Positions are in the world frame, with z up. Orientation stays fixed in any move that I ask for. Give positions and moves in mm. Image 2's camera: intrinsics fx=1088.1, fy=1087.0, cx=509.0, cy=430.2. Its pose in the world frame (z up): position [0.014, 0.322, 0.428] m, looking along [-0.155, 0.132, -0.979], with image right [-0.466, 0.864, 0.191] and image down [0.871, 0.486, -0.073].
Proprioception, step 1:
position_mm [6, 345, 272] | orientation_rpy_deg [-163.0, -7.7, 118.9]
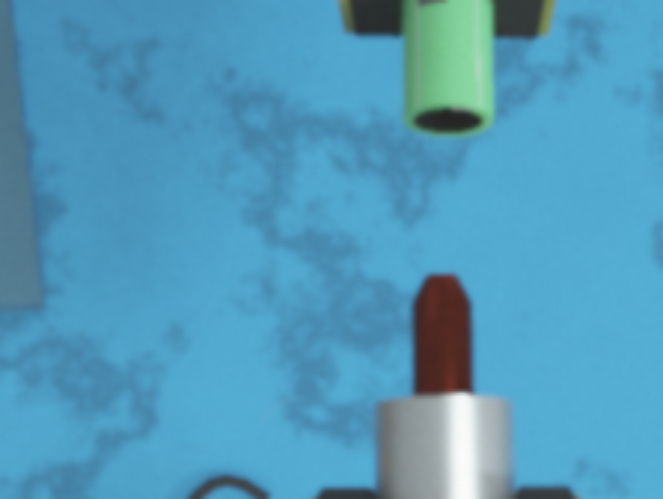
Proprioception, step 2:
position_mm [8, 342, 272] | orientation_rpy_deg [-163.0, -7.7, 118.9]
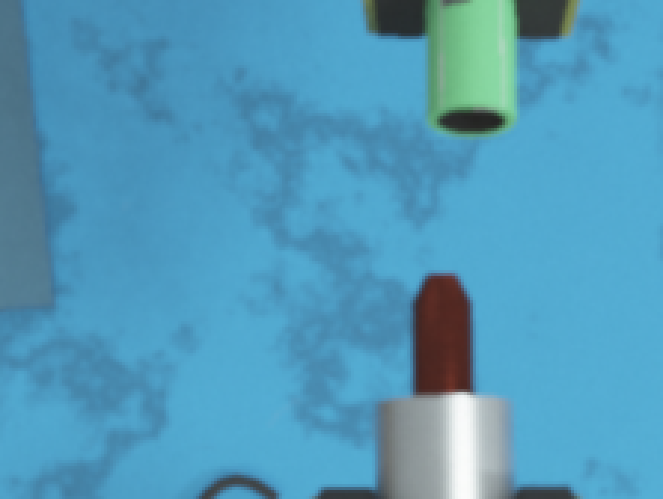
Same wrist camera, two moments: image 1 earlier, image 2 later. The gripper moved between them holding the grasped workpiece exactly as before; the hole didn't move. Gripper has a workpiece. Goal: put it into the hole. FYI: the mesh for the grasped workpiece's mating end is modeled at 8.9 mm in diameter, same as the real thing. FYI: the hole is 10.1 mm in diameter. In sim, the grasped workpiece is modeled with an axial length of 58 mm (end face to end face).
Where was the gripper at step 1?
[6, 345, 272]

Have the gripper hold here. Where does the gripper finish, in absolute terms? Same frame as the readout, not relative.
[8, 342, 272]
